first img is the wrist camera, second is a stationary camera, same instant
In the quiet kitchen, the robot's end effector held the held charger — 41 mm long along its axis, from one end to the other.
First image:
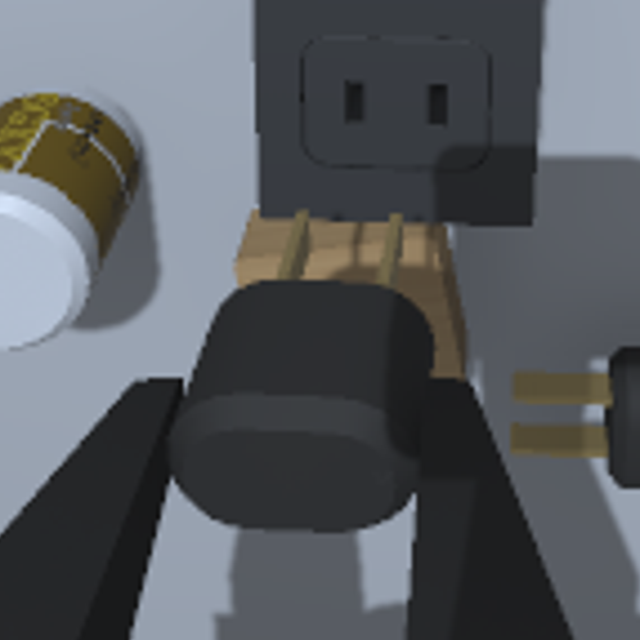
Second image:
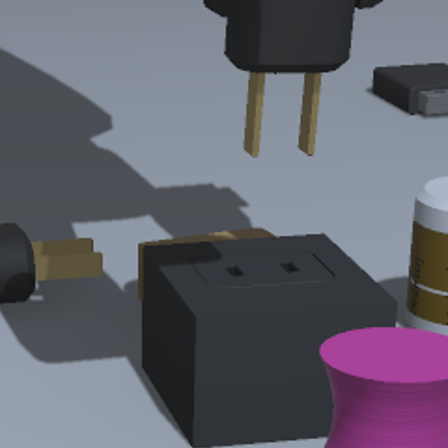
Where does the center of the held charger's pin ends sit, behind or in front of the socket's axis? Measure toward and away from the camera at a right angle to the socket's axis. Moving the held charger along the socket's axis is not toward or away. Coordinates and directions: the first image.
Behind

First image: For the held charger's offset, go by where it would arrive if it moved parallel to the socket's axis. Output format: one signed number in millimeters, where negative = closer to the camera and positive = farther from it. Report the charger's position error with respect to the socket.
4.8

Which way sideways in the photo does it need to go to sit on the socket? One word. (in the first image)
right

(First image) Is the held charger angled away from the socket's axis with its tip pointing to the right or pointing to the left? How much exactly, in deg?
Right, 2 degrees

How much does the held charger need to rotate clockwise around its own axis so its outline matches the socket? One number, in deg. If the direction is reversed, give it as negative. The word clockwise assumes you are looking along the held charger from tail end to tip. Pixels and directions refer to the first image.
2

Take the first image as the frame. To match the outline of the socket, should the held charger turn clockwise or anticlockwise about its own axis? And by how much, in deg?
Clockwise, 2 degrees
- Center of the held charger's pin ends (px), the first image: (350, 229)
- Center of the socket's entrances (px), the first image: (396, 104)
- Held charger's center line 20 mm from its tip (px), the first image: (324, 335)
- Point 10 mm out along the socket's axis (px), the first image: (390, 141)
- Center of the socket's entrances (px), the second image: (261, 268)
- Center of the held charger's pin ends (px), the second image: (278, 153)
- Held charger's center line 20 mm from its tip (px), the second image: (286, 61)
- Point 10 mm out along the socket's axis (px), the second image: (263, 225)
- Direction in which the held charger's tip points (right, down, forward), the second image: [-0.03, 0.89, 0.46]
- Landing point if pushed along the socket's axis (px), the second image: (273, 261)
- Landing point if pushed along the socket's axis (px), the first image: (369, 127)

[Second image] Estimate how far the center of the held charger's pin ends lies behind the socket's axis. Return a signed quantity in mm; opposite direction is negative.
5.3
